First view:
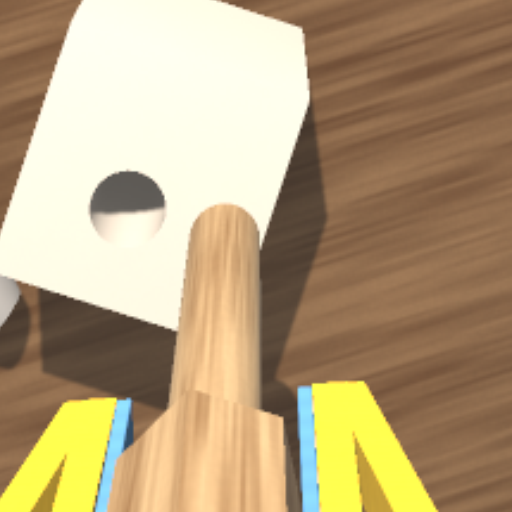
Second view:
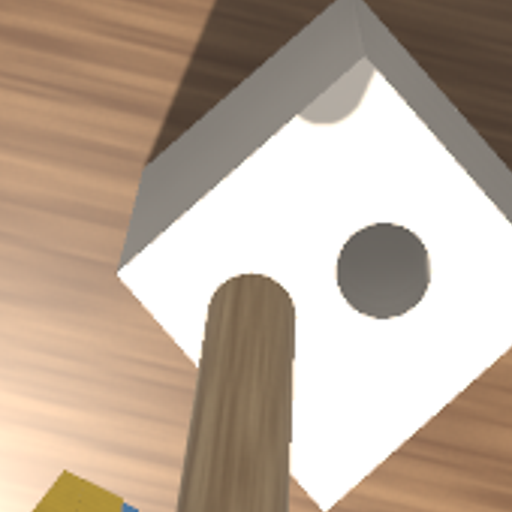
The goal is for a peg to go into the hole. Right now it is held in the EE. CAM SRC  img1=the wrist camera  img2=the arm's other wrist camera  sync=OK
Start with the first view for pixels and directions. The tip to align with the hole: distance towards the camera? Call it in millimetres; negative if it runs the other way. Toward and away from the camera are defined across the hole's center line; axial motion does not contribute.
-7
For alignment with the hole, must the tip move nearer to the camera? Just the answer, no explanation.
no
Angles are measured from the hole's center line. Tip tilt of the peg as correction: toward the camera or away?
As correction, the tip should be tilted 3° toward the camera.
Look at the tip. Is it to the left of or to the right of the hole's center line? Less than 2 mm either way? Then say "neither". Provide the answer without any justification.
right
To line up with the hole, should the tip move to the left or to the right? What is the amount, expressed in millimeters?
left, 14 mm
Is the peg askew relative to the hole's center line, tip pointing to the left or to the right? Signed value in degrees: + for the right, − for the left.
0
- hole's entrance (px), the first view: (127, 209)
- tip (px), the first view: (224, 239)
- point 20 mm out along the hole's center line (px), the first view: (103, 306)
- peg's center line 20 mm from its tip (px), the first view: (218, 347)
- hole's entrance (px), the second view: (383, 270)
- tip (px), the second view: (251, 316)
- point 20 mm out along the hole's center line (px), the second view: (402, 384)
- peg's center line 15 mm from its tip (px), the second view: (241, 423)
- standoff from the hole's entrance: 15 mm
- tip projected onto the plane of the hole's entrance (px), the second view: (254, 241)
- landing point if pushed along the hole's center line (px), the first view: (228, 176)
